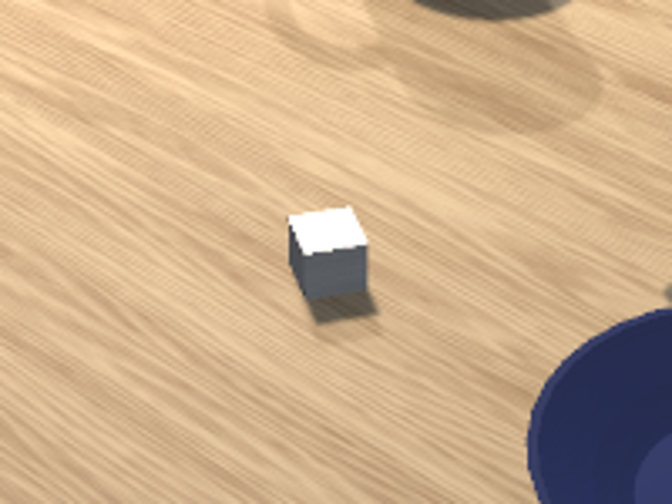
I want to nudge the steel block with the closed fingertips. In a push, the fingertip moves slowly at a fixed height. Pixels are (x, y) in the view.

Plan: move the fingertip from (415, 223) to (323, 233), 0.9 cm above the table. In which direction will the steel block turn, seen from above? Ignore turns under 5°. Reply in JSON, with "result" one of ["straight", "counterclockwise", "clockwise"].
{"result": "counterclockwise"}
